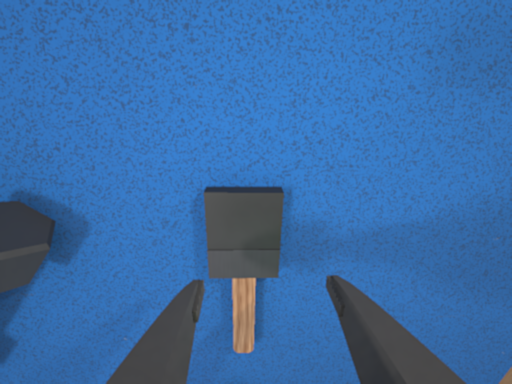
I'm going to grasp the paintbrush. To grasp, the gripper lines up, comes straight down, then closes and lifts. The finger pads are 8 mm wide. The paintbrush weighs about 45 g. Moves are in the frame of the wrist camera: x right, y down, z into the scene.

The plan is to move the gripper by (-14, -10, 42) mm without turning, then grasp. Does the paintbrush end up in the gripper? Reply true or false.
true
